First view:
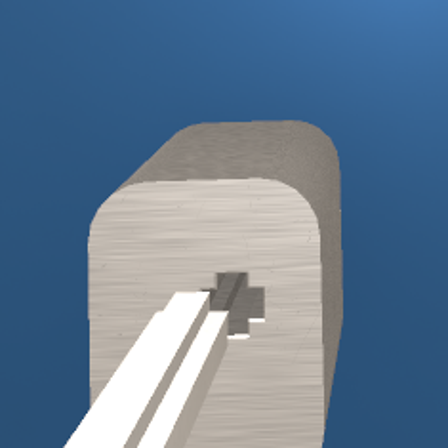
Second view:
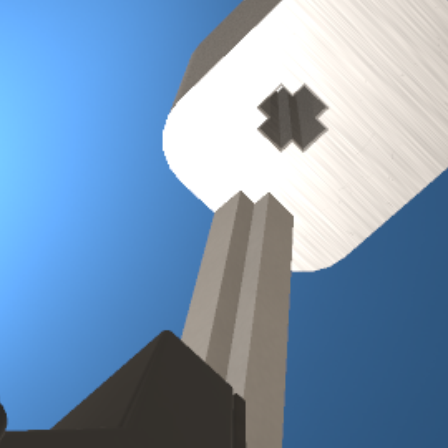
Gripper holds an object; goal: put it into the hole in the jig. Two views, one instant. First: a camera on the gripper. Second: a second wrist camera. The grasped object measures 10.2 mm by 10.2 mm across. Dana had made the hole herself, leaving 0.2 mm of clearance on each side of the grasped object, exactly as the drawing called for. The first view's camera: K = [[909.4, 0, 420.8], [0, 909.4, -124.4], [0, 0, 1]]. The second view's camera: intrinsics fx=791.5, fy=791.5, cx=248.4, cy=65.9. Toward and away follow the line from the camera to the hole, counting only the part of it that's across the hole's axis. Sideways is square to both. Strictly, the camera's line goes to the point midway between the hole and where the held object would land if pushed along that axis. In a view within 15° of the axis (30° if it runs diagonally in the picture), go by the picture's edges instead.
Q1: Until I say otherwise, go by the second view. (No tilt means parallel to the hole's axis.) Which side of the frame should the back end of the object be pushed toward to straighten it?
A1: Right
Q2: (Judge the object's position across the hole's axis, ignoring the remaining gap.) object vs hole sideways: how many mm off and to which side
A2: 6.4 mm, left
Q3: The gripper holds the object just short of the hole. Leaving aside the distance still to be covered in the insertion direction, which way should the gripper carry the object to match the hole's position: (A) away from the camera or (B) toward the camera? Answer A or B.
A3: B
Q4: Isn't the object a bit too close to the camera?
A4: No
